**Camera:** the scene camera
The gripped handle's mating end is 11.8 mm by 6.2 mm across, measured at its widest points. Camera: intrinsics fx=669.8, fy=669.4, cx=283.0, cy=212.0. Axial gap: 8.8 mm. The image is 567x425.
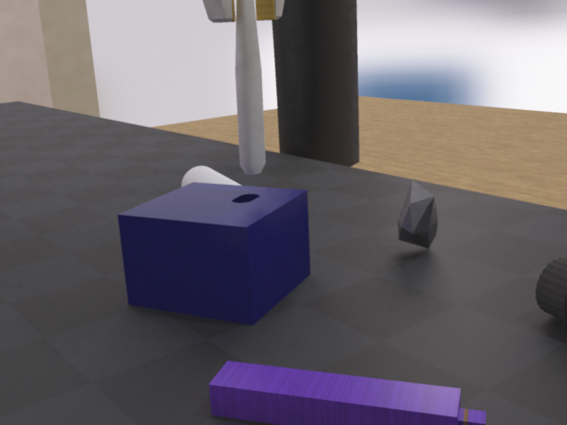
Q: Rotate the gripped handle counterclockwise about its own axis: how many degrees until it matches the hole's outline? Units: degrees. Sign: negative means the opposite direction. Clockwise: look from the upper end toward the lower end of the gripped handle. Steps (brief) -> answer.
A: Across its lower end, its midline runs from [247, 174] to [259, 171]
Matched to the hole, that would run from [249, 175] to [257, 171]
So it's rolled about 17° clockwise
Final answer: 17
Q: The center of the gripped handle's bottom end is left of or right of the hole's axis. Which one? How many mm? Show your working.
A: Lower end at [253, 173], hole at [245, 198]
Gap along the axis ≈ 8.8 mm
Pushed straight in, it lands at [254, 194]
Its miss has a component of 9.0 px right
Scale that way ≈ 2.53 px/mm
Offset = 9.0 / 2.53 = 3.6 mm
Final answer: right, 3.6 mm
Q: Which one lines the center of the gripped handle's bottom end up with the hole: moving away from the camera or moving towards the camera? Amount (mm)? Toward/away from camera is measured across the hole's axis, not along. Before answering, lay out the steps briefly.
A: Lower end at [253, 173], hole at [245, 198]
Gap along the axis ≈ 8.8 mm
Pushed straight in, it lands at [254, 194]
Its miss has a component of 2.9 px away from the camera
Scale that way ≈ 0.64 px/mm
Offset = 2.9 / 0.64 = 4.5 mm
Final answer: towards, 4.5 mm
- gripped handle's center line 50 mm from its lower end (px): [247, 43]
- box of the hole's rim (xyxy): [231, 193, 259, 202]
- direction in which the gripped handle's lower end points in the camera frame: [0.03, 0.96, 0.26]
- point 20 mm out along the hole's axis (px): [242, 148]
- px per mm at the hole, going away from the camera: 0.6
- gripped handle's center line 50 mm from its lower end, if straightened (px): [245, 43]
